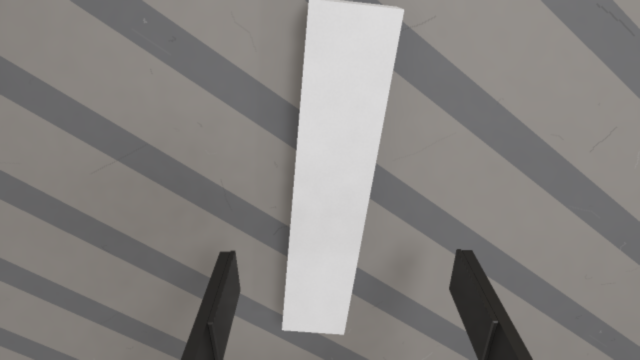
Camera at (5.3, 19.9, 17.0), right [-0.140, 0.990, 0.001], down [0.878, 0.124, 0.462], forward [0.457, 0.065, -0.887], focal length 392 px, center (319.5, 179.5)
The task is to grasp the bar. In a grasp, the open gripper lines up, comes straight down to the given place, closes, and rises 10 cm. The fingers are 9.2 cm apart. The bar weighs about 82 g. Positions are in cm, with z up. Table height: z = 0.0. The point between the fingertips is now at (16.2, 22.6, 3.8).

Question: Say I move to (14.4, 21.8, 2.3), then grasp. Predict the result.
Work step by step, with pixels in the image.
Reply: Open fingertips: (228, 214) and (436, 213)
Their height above the table: 2.3 cm
Way in: clear.
Between the pads: nothing. They close 0.7 cm short of it.
Answer: The fingers miss it, and close on air.

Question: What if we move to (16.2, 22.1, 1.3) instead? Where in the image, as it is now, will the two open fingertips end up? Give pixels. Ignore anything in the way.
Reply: (238, 235) and (427, 234)

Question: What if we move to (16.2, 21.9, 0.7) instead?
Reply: (236, 228) and (420, 227)
